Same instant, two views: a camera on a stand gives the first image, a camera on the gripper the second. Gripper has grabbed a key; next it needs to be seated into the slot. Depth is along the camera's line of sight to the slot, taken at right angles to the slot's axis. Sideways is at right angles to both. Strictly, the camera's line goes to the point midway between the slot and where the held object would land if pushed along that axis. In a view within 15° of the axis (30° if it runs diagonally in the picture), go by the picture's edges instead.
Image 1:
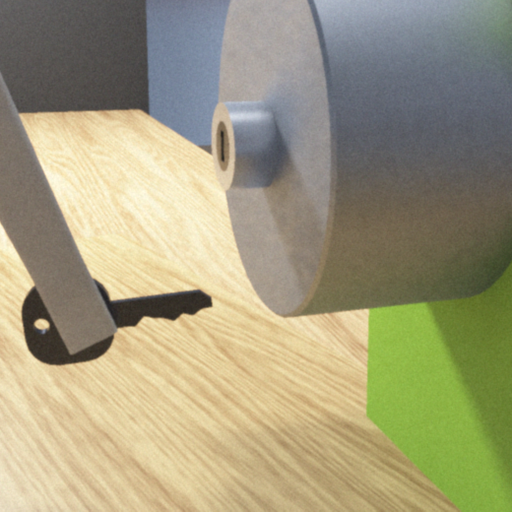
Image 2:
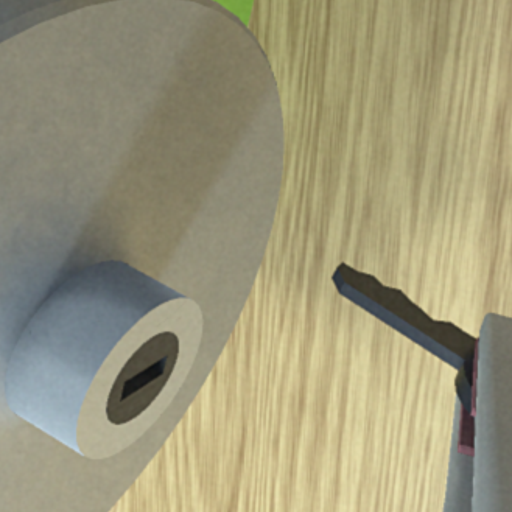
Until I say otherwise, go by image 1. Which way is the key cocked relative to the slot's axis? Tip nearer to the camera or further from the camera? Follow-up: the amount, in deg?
10.3° nearer
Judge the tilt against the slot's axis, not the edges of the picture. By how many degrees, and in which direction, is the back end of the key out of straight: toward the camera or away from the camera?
10.3°, away from the camera
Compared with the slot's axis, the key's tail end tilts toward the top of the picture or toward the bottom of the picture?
down
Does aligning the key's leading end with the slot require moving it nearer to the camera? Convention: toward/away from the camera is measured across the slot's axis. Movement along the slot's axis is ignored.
yes
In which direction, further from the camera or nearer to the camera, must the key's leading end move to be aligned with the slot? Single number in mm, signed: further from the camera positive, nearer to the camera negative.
-8.6
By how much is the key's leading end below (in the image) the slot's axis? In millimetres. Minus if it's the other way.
41.9
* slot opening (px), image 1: (222, 146)
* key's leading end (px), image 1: (212, 301)
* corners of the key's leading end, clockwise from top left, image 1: (211, 296), (212, 299), (212, 307), (212, 304)
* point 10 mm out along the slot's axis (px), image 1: (186, 148)
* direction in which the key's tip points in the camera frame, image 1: [0.98, -0.12, 0.17]
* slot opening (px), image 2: (144, 377)
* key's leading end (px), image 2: (336, 269)
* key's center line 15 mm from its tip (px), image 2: (409, 316)
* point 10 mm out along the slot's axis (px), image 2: (204, 412)
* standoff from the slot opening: 4.0 mm
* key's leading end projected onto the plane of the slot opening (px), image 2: (317, 259)
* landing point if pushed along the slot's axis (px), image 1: (226, 300)
